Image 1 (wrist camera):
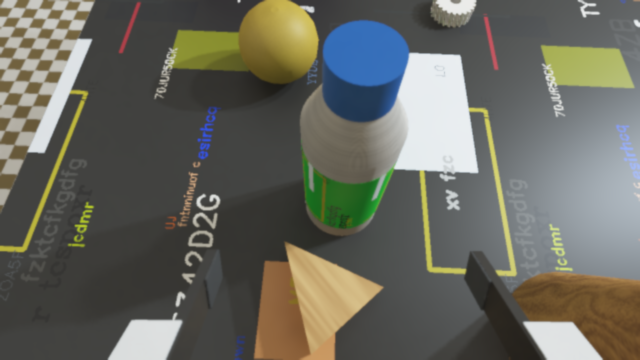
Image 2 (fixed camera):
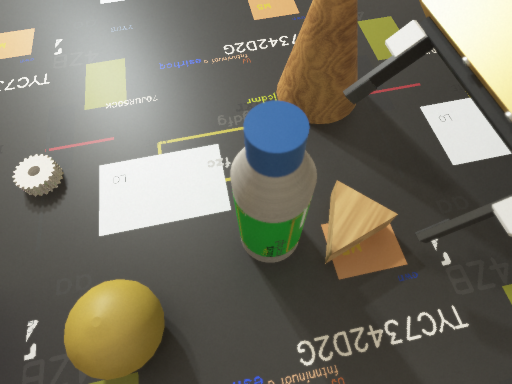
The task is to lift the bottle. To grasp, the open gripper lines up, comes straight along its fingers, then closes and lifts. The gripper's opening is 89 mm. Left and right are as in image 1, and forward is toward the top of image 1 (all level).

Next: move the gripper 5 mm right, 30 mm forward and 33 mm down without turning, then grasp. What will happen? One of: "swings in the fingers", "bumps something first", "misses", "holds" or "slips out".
misses
